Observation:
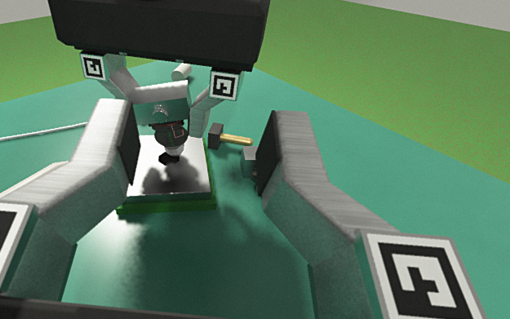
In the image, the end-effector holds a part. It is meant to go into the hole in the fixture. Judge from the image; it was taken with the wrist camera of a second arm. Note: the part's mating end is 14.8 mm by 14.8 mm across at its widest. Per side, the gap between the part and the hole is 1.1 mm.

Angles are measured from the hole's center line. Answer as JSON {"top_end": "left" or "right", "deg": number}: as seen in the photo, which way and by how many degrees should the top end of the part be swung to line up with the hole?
{"top_end": "right", "deg": 10}
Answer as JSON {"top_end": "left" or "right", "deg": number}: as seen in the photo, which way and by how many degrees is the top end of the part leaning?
{"top_end": "left", "deg": 10}
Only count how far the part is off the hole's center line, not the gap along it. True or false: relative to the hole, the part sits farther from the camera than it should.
True
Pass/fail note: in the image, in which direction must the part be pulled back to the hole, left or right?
Left
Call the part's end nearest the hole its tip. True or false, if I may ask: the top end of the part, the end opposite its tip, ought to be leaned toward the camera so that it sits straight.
False
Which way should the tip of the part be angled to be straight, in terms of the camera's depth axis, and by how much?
Toward the camera, 6°
